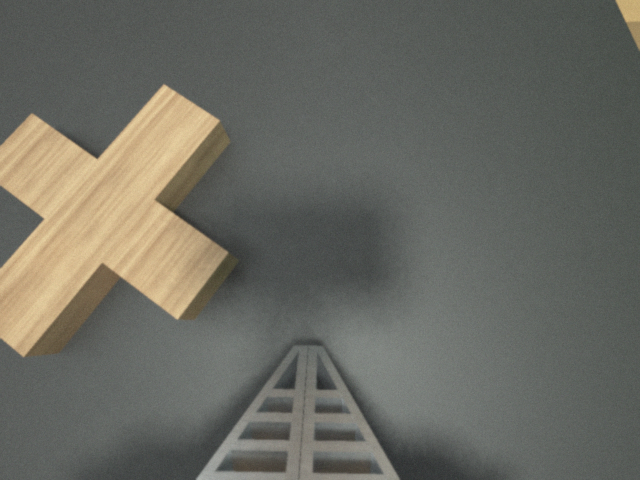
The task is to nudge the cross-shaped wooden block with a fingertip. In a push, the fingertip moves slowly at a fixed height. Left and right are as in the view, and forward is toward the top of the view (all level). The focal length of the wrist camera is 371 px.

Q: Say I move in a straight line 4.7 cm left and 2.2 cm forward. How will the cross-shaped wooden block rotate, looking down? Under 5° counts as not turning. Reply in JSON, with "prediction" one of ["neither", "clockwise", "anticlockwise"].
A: {"prediction": "clockwise"}
